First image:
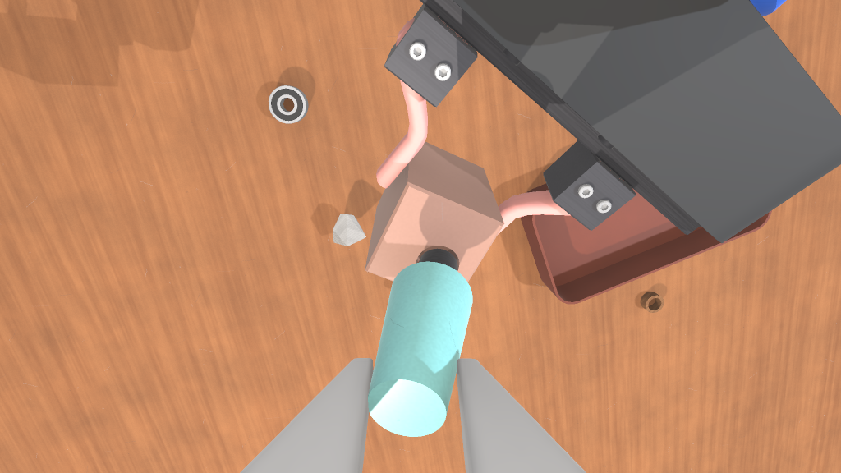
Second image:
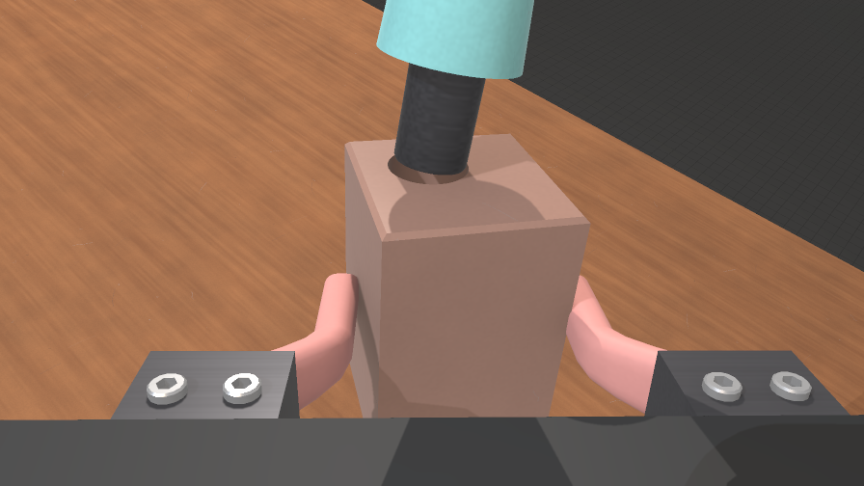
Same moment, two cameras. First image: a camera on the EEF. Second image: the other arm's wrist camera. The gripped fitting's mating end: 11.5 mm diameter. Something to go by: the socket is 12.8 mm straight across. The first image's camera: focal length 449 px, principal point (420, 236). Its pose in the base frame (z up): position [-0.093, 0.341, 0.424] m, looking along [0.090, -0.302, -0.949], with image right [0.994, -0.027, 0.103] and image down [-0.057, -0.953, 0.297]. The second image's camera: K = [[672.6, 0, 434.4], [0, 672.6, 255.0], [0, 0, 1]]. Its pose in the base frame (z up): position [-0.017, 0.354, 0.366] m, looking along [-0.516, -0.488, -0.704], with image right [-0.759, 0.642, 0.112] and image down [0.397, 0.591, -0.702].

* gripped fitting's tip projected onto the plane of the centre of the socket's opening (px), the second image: (429, 167)
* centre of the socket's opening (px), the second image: (428, 165)
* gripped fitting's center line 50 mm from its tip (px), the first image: (408, 397)
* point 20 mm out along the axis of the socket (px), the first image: (440, 305)
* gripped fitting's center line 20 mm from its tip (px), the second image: (455, 30)
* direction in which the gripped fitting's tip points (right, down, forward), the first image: [0.15, -0.47, 0.87]
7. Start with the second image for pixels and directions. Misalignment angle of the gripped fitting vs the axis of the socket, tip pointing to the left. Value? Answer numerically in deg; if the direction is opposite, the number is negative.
7
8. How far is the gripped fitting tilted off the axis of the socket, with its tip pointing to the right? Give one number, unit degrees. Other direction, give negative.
-7
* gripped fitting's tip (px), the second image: (429, 161)
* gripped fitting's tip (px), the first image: (438, 264)
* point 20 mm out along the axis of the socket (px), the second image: (436, 37)
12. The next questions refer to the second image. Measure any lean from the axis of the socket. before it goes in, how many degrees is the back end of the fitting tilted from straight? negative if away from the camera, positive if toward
-6°
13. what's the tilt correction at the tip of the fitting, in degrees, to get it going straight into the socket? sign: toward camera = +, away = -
-6°
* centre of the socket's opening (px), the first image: (437, 264)
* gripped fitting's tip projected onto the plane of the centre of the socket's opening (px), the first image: (438, 263)
